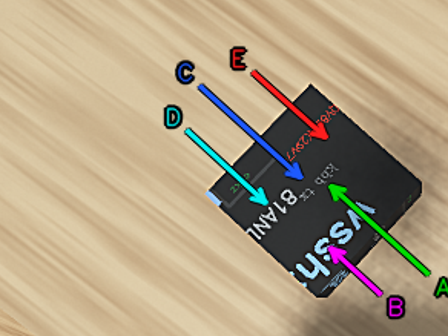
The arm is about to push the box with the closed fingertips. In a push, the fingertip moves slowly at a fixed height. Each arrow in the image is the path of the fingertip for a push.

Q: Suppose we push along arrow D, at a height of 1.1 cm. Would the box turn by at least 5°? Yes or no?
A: Yes
